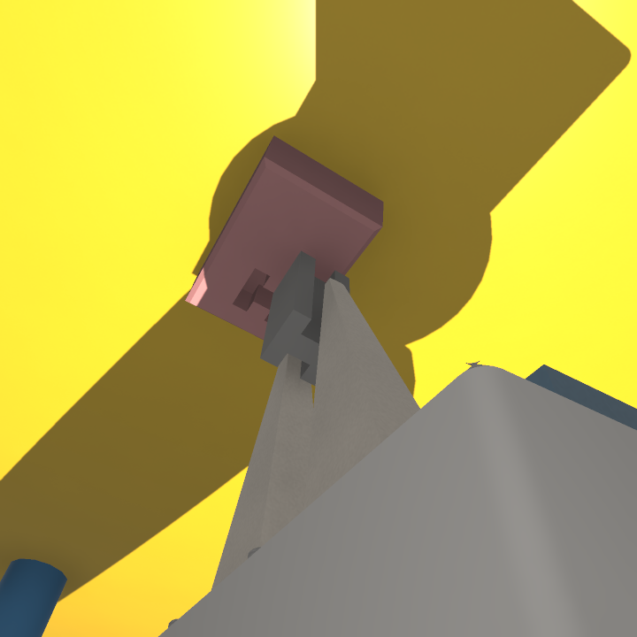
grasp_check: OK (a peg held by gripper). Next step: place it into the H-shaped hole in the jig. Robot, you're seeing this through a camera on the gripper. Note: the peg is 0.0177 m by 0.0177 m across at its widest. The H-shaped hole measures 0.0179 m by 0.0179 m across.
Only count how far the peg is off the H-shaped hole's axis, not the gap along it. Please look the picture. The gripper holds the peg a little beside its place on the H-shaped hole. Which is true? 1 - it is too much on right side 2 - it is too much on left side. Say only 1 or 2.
1

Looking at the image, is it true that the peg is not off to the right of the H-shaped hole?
No

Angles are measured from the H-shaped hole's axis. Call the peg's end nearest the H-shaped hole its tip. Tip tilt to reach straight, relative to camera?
9° toward the camera.

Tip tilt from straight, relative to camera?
9° away from the camera.

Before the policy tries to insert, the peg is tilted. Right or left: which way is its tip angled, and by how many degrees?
Left, 3 degrees

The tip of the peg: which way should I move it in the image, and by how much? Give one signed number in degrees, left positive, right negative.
-3°

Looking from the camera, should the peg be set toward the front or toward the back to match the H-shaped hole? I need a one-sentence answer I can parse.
It should be set toward the back.

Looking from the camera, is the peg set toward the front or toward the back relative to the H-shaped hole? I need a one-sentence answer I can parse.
It is set toward the front.

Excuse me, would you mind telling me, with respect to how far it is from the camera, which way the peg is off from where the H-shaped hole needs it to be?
Too near the camera
